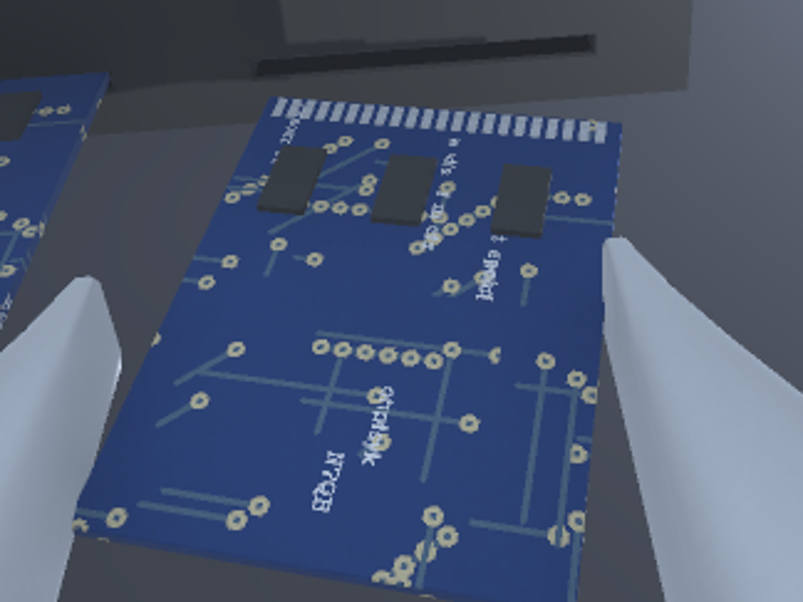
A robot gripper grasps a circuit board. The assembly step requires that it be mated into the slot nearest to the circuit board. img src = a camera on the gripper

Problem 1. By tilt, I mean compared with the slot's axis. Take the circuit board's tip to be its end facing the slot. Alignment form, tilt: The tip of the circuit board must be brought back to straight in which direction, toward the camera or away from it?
The tip must be brought back 9° away from the camera.
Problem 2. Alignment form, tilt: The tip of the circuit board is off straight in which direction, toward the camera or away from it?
The tip is off straight by 9° toward the camera.
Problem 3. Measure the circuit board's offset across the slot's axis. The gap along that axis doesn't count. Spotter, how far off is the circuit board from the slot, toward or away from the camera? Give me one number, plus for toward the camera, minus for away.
-1.0 mm
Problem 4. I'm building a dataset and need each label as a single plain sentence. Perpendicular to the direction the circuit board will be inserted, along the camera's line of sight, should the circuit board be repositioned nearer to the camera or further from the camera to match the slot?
It should be repositioned nearer to the camera.
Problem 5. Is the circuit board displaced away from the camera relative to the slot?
Yes
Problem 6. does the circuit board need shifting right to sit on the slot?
no
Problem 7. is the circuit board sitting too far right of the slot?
yes
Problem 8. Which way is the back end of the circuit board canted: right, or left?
It's canted left.
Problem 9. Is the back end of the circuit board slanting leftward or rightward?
It slants leftward.
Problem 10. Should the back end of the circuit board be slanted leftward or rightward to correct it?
It should be slanted rightward.
